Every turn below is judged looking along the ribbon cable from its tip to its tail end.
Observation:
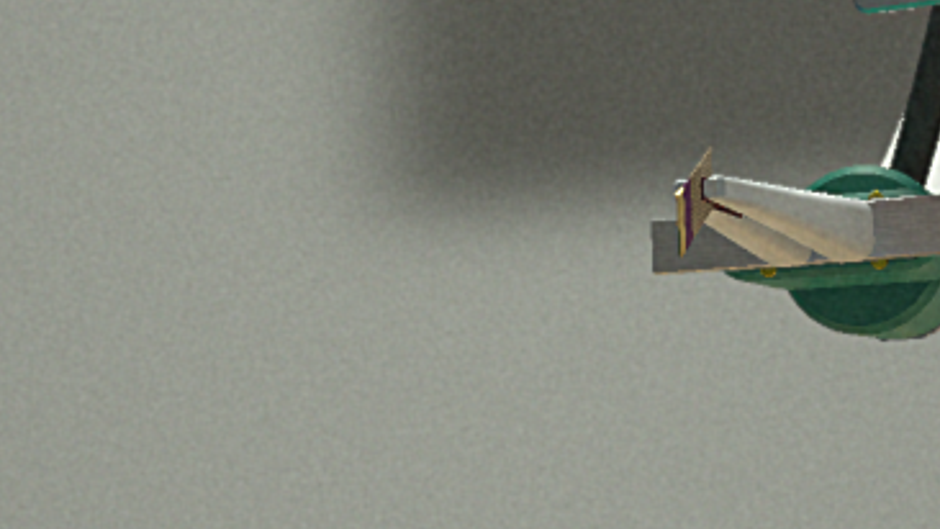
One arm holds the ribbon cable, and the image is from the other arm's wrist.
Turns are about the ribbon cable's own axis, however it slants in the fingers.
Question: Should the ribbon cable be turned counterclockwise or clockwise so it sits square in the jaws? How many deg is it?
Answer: counterclockwise, 10°
